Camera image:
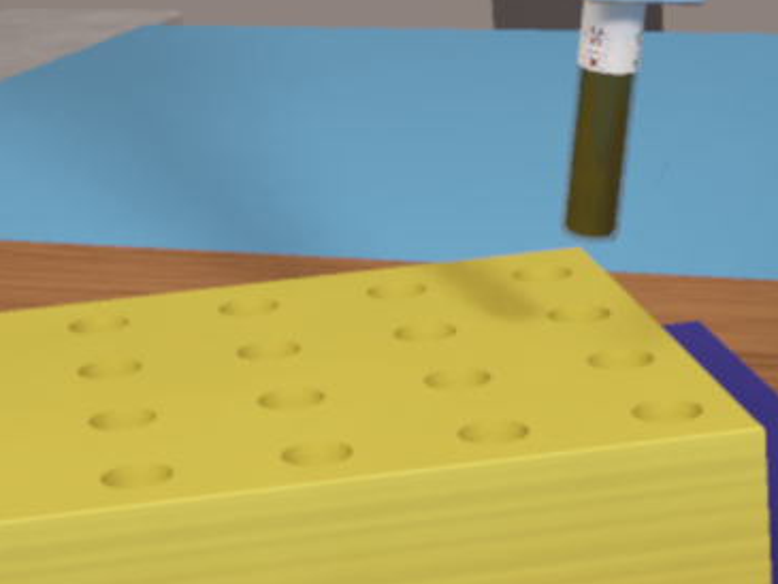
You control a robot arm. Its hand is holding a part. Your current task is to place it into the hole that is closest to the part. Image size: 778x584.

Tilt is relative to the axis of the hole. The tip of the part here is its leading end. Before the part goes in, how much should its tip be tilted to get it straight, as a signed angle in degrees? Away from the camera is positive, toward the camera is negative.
-3°
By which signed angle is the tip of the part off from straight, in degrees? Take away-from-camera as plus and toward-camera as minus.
+3°
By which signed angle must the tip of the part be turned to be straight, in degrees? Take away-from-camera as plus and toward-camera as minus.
-3°
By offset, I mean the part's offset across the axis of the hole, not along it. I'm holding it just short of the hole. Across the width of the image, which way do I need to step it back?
To the right.
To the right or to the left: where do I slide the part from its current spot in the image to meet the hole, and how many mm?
To the right, 5 mm
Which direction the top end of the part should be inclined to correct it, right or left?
It should be inclined to the left.
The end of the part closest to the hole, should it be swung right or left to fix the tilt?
It should be swung right.
